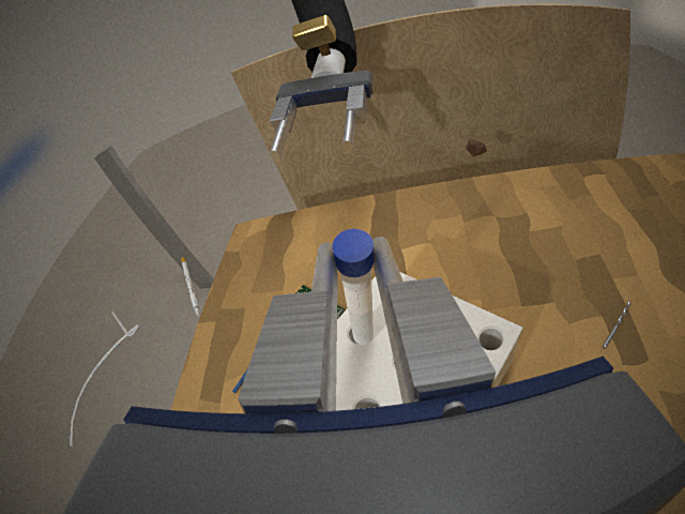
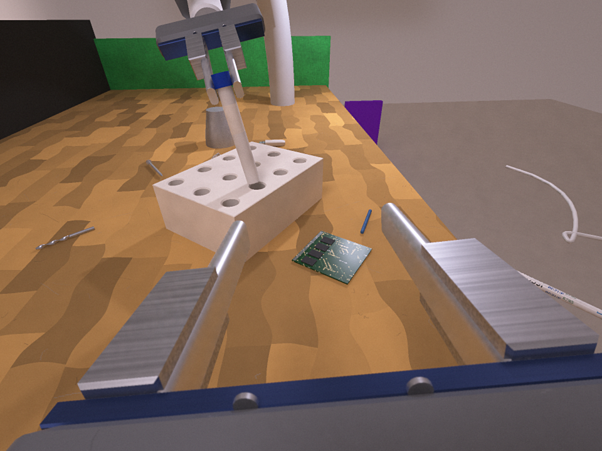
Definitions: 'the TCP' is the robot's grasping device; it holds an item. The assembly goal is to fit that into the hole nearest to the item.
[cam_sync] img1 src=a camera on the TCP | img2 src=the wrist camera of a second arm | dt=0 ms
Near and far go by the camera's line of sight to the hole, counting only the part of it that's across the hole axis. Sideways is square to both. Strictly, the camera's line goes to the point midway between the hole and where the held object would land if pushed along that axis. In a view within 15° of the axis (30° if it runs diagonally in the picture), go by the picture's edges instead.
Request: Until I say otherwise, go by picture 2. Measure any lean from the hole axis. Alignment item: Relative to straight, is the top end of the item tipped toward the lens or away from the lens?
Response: The top end is tipped 9.8° away from the lens.
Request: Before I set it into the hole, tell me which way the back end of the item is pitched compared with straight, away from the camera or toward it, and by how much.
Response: Away from the camera by 9.8°
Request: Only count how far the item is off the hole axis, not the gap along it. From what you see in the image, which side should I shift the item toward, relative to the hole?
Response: The right
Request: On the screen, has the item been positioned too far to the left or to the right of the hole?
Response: It has been positioned too far to the left.
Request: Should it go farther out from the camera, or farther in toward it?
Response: Farther in toward the camera, 5 mm.
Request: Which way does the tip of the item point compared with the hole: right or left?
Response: Right
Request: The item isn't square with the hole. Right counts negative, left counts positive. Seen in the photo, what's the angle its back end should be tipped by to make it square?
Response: -11.2°
